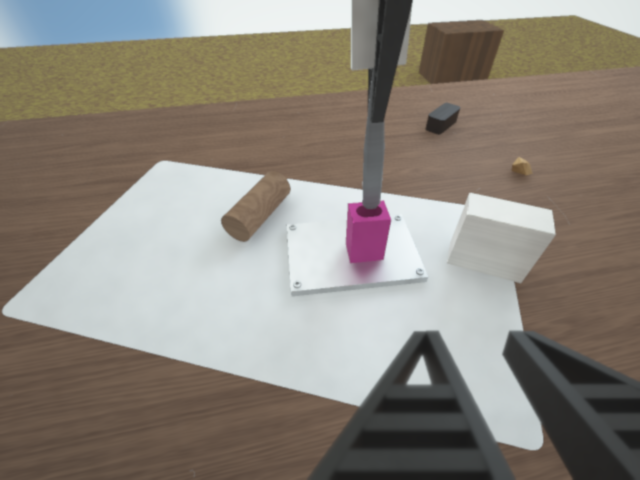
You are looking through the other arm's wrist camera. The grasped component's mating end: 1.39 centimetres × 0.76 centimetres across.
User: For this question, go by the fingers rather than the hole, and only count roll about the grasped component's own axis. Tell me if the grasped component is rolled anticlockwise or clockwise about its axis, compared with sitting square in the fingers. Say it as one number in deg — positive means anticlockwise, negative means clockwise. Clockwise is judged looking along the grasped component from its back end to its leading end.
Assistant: 0

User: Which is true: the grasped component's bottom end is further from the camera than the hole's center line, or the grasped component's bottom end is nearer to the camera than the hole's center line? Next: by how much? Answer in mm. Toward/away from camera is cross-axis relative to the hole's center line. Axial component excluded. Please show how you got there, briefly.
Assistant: Leading end at (371, 206), hole at (369, 210)
Gap along the axis ≈ 1.5 mm
Pushed straight in, it lands at (370, 208)
Its miss has a component of 2.6 px further from the camera
Scale that way ≈ 0.86 px/mm
Offset = 2.6 / 0.86 = 3.0 mm
=> Further, 3.0 mm

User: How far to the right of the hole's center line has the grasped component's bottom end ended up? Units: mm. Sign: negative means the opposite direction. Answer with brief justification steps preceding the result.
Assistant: Leading end at (371, 206), hole at (369, 210)
Gap along the axis ≈ 1.5 mm
Pushed straight in, it lands at (370, 208)
Its miss has a component of 1.4 px to the right
Scale that way ≈ 1.32 px/mm
Offset = 1.4 / 1.32 = 1.1 mm
=> 1.1

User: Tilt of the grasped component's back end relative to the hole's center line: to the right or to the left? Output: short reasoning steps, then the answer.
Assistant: Leading end at (371, 206)
50 mm back along its center line: (374, 148)
If it were straight, that would be at (378, 148)
The difference has a component of 4.3 px to the left
At about 1.54 px/mm, that's 4.3 / 1.54 = 2.8 mm
Its back end leans asin(2.8 / 50) = 3° that way, so its leading end points to the right
=> Left

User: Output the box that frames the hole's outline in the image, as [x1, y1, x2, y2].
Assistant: [356, 204, 382, 217]

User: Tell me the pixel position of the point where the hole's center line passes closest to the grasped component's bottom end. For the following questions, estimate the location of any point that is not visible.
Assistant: (369, 209)
